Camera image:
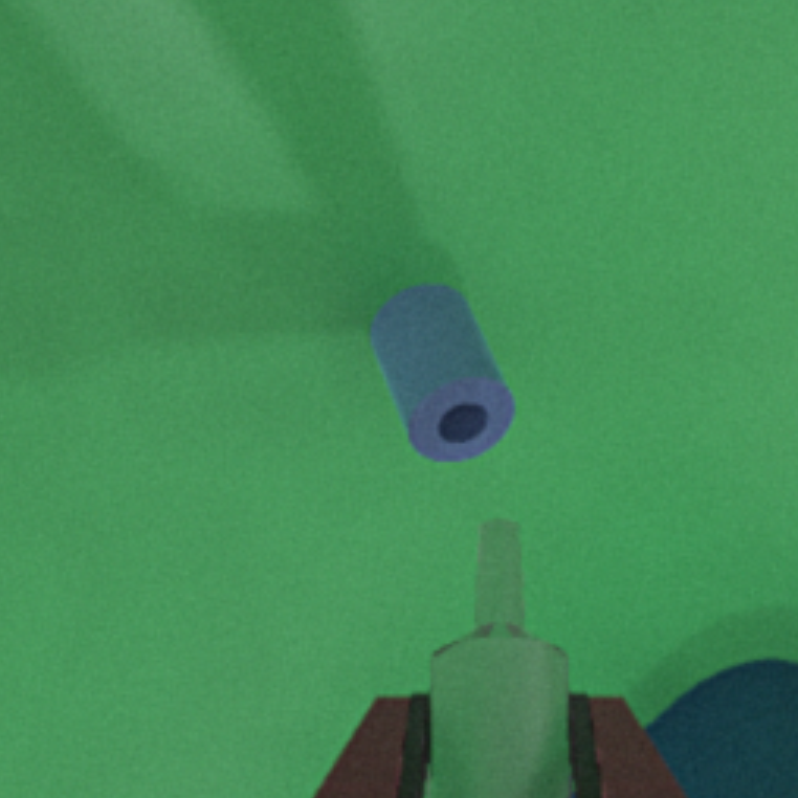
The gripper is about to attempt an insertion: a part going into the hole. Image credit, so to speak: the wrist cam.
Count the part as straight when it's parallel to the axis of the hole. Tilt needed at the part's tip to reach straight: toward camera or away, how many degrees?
Away, 11°
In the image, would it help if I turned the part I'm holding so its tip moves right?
No
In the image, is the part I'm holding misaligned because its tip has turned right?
Yes
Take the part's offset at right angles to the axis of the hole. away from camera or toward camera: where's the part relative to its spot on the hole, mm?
away from camera, 2.9 mm
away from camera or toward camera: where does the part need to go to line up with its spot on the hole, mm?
toward camera, 2.9 mm
